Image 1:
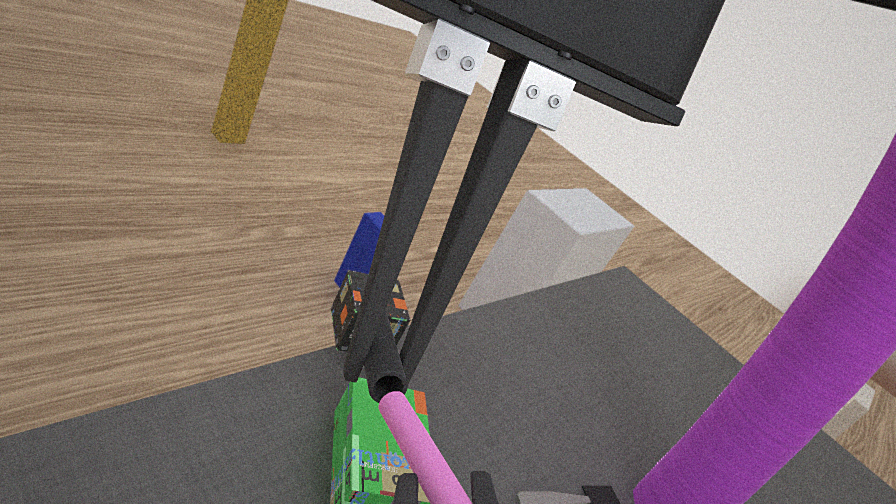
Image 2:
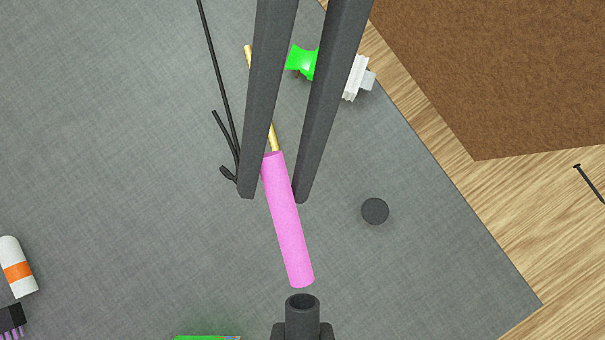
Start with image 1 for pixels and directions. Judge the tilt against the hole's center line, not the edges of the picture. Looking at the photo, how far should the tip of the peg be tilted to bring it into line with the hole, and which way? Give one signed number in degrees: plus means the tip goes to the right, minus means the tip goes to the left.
12°
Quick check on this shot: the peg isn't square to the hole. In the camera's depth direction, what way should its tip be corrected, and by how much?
Away from the camera, 7°
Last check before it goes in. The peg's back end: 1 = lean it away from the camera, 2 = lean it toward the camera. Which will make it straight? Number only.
2
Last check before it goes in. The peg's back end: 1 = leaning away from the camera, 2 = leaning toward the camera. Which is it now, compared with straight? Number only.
1
